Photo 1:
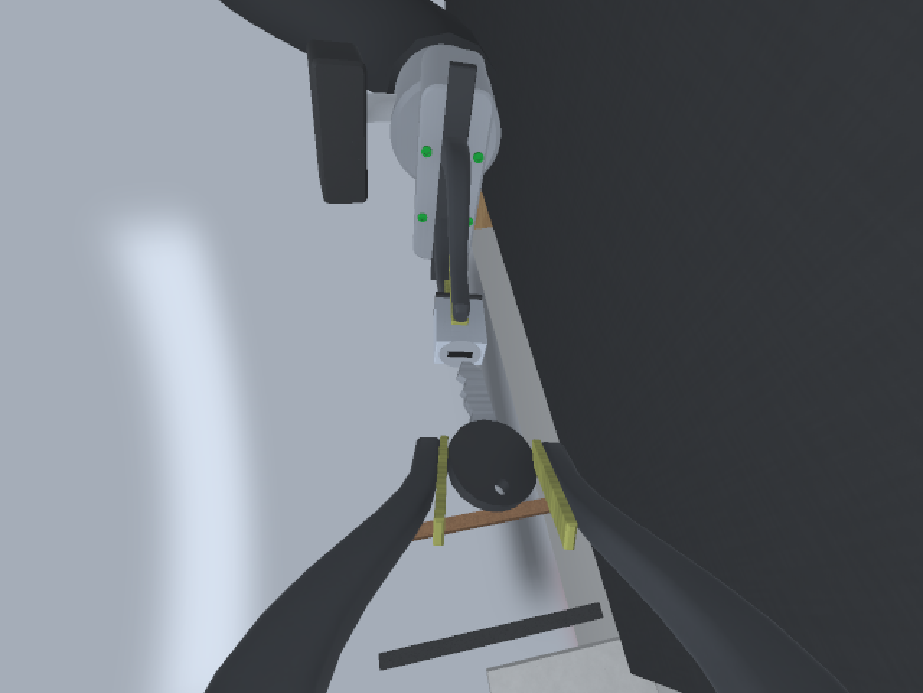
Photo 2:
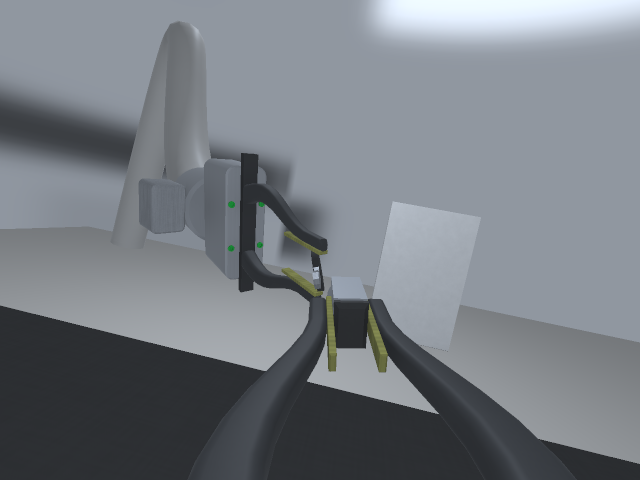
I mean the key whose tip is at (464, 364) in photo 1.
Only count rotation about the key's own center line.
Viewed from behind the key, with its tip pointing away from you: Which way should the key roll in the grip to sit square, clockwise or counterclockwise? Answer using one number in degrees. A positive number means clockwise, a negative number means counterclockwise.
-16

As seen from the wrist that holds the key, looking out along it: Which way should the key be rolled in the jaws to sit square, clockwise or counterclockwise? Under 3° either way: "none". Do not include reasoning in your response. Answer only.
Counterclockwise

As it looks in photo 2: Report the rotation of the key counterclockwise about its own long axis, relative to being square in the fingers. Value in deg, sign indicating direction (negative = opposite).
16

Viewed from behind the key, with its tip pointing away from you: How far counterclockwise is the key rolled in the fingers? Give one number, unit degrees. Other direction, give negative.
-16
